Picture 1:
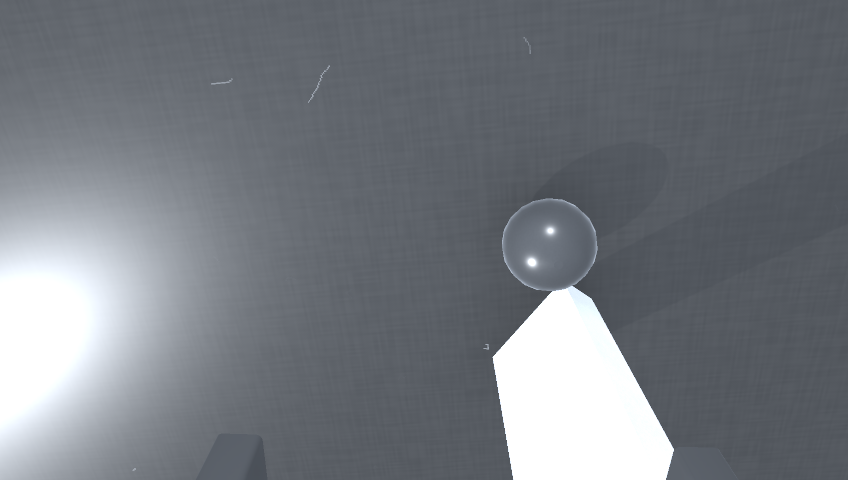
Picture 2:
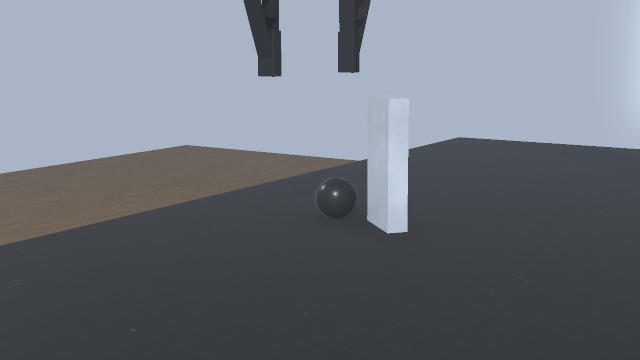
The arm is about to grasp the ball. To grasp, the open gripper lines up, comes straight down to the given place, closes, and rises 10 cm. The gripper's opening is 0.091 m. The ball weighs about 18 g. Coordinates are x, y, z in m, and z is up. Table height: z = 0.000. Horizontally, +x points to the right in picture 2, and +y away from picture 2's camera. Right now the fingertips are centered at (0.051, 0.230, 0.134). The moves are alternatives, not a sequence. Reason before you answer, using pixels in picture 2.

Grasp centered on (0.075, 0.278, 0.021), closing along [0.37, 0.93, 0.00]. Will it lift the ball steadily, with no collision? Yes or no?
Open fingertips: (320, 202) and (354, 185)
Their height above the table: 0.021 m
Way in: clear.
The fingers overlap it by 0.017 m from their tips.
Width at the pads: 0.038 m
Once gripped, the pads press on it about 10° from head-on.
Weight: about 18 g
Center of mass: (336, 198), 0.003 m horizontally from the middle of where it's gripped
The pads can hold that.
Answer: Yes

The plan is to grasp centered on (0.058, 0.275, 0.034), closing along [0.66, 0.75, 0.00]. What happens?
Open fingertips: (287, 187) and (351, 174)
Their height above the table: 0.034 m
Way in: clear.
The fingers overlap it by 0.002 m from their tips.
They meet a corner or a slope.
That's too steep for friction to hold.
Answer: It slips out as the fingers close.

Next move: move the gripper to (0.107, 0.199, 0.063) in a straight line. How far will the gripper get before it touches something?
Path of the gripper's tip: (311, 74) to (379, 161)
Height above the table: 0.134 m to 0.063 m
After 0.027 m, a finger hits the tall block at (370, 95).
Answer: About 0.027 m

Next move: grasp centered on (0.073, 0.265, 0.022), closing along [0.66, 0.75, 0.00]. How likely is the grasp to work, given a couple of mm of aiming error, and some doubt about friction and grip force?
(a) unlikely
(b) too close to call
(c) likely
Open fingertips: (304, 203) and (367, 188)
Their height above the table: 0.022 m
Way in: clear.
The fingers overlap it by 0.017 m from their tips.
Width at the pads: 0.037 m
Once gripped, the pads press on it about 10° from head-on.
Weight: about 18 g
Center of mass: (336, 198), 0.001 m horizontally from the middle of where it's gripped
The pads can hold that.
Answer: c

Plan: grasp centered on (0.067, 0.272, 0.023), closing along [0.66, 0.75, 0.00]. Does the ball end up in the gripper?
Open fingertips: (296, 200) and (360, 186)
Their height above the table: 0.023 m
Way in: clear.
The fingers overlap it by 0.016 m from their tips.
Width at the pads: 0.037 m
Once gripped, the pads press on it about 10° from head-on.
Weight: about 18 g
Center of mass: (336, 198), 0.009 m horizontally from the middle of where it's gripped
The pads can hold that.
Answer: Yes
